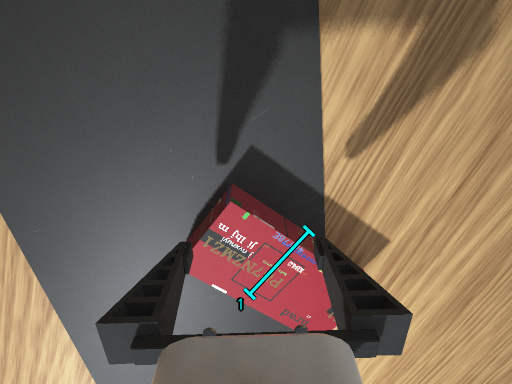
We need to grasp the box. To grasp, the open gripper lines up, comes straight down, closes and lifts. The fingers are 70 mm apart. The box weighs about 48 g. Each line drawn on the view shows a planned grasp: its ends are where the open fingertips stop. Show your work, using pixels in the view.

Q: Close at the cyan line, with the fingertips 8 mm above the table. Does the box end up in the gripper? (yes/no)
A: Open fingertips: (249, 294) and (308, 231)
Way in: clear.
The fingers overlap it by 17 mm from their tips.
Width at the pads: 60 mm
Once gripped, the pads press on it head-on.
Weight: about 48 g
Center of mass: (278, 268), 0 mm horizontally from the middle of where it's gripped
The pads can hold that.
Answer: yes
